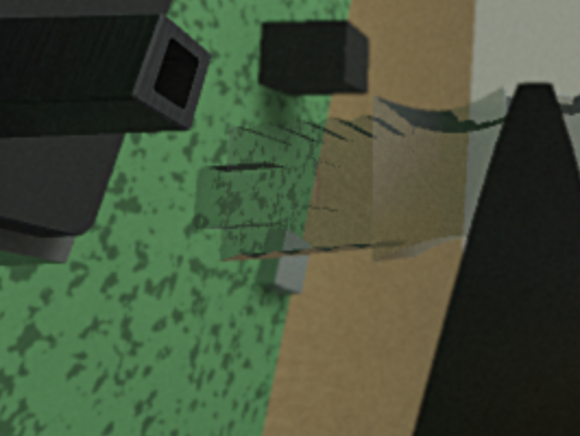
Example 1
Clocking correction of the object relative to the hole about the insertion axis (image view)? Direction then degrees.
CW 11 deg

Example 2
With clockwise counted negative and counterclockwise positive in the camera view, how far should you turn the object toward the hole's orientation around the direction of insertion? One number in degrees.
-11°

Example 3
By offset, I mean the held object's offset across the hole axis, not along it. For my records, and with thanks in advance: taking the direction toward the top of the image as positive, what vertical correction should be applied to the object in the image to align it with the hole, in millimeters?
+21 mm

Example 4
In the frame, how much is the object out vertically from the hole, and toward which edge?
21 mm, toward the bottom edge

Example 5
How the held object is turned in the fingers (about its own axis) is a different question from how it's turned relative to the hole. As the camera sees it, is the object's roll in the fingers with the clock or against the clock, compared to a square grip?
against the clock

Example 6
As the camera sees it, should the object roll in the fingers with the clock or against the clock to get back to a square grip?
with the clock

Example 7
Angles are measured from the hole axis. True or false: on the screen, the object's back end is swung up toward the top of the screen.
True

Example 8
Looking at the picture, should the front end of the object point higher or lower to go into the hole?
higher

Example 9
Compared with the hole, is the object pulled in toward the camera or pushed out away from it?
Pulled in
